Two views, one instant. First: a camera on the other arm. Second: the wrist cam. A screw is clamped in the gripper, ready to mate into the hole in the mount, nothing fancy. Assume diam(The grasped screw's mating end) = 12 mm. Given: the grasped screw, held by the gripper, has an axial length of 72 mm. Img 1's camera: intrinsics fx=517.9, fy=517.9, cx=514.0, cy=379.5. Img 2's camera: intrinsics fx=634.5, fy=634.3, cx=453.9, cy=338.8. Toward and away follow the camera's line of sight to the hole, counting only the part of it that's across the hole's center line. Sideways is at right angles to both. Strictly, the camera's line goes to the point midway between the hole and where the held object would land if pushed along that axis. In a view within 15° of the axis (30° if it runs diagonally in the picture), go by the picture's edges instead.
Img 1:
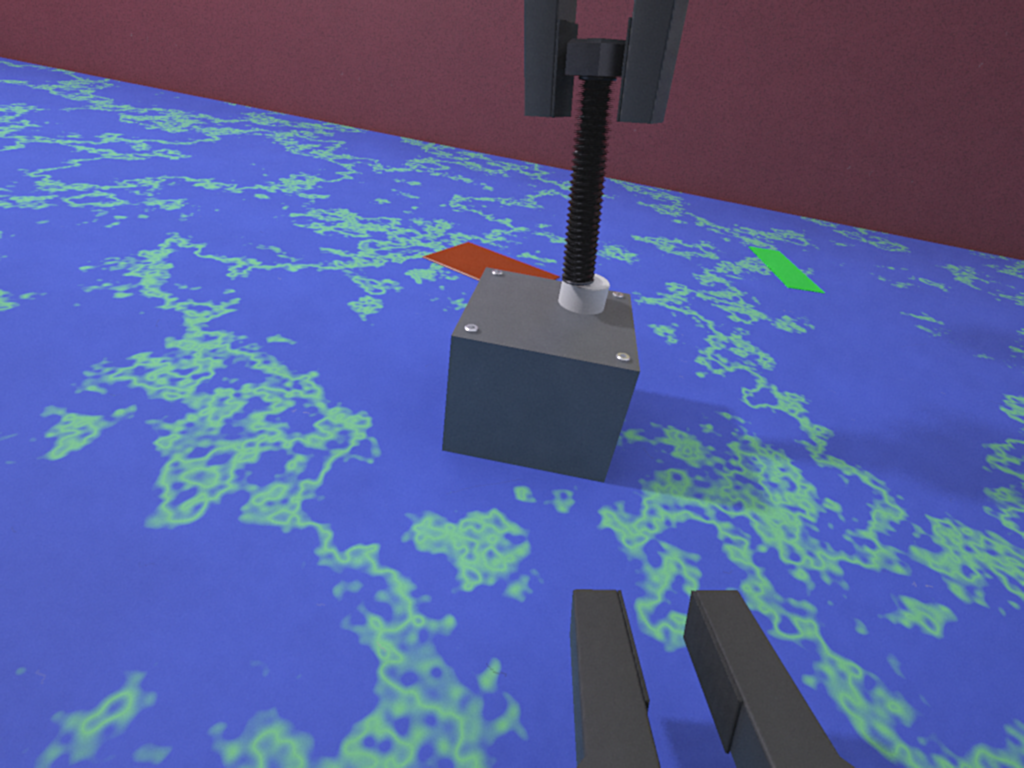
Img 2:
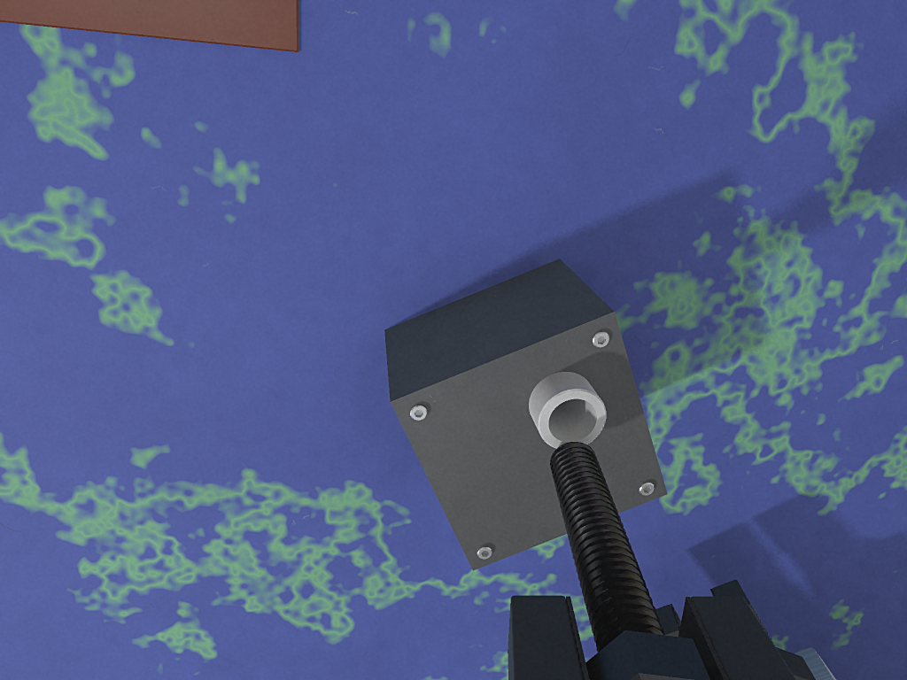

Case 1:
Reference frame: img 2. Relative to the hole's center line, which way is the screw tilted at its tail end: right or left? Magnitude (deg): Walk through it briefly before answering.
Leading end at (572, 460)
50 mm back along its center line: (622, 615)
If it were straight, that would be at (656, 617)
The difference has a component of 28.5 px left
At about 5.59 px/mm, that's 28.5 / 5.59 = 5.1 mm
Its tail end leans asin(5.1 / 50) = 6° that way, so its leading end points right
Answer: 6 deg left
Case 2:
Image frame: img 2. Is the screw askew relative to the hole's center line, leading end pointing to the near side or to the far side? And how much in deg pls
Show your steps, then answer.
Leading end at (572, 460)
50 mm back along its center line: (622, 615)
If it were straight, that would be at (656, 617)
The difference has a component of 14.7 px to the near side
At about 3.95 px/mm, that's 14.7 / 3.95 = 3.7 mm
Its tail end leans asin(3.7 / 50) = 4° that way, so its leading end points to the far side
Answer: 4 deg to the far side
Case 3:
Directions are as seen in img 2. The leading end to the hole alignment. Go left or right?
Right
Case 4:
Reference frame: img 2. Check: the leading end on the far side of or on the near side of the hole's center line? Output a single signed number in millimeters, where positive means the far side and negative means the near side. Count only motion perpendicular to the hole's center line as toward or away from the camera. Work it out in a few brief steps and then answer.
Img 2: leading end at (572, 460), hole at (572, 420)
Img 1: leading end at (577, 280), hole at (586, 279)
Let g be the gap along the axis, d the offset away from img 2's camera, and s the offset to the right in img 2
s ≈ -4.9 mm
In img 2 it looks 8.5 mm out along the axis: 0.58 g + 0.82 d + 0.02 s = 8.5
In img 1 it looks -1.0 mm out along the axis: 0.93 g - 0.35 d + 0.07 s = -1.0
Solving: g = 2.6 mm, d = 8.7 mm
Answer: 8.7
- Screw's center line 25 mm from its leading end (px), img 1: (584, 208)
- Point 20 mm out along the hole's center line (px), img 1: (598, 226)
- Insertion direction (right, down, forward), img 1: [-0.14, 0.82, 0.55]
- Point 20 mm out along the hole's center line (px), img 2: (600, 466)
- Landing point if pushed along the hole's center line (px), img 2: (569, 454)
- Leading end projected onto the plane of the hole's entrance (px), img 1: (576, 287)
